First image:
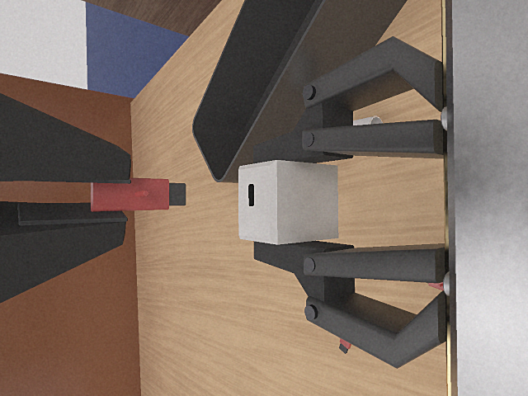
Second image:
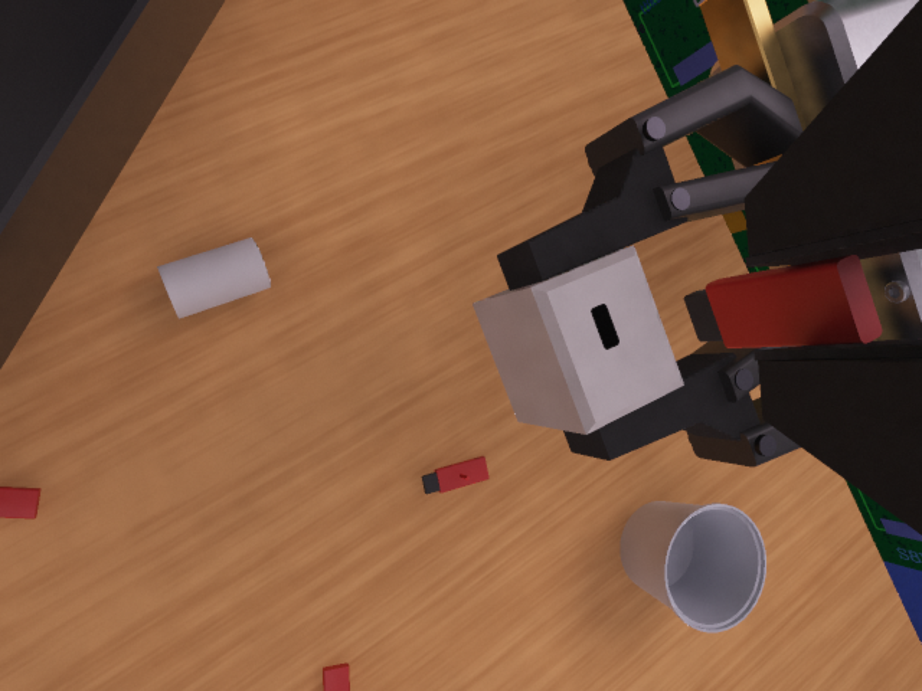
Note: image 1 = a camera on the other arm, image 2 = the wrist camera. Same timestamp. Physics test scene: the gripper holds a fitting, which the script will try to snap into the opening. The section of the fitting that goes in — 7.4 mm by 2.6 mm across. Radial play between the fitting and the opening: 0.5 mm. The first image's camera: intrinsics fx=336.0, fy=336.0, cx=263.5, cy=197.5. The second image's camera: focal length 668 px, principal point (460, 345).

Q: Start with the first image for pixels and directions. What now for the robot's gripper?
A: It's lined up and straight, so guide it straight in.
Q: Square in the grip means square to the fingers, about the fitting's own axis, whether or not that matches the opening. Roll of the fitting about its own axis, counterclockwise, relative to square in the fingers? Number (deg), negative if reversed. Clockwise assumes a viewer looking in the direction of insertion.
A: 18
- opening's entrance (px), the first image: (251, 195)
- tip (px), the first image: (184, 194)
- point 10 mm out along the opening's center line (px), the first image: (228, 194)
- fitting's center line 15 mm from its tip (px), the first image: (137, 194)
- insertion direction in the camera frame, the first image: [0.80, 0.00, 0.60]
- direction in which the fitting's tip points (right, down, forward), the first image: [0.80, 0.00, 0.60]
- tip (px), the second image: (697, 316)
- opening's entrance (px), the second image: (605, 326)
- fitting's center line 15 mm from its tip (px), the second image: (773, 308)
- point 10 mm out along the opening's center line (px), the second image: (635, 323)
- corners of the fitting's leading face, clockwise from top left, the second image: (682, 296), (695, 290), (712, 336), (698, 342)
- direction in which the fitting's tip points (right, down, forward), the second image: [-0.32, 0.03, 0.95]
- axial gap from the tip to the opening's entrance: 26.7 mm
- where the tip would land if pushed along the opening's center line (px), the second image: (604, 327)
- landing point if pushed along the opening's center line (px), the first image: (250, 195)
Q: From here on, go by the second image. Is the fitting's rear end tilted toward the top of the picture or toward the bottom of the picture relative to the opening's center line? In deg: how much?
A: 0 deg
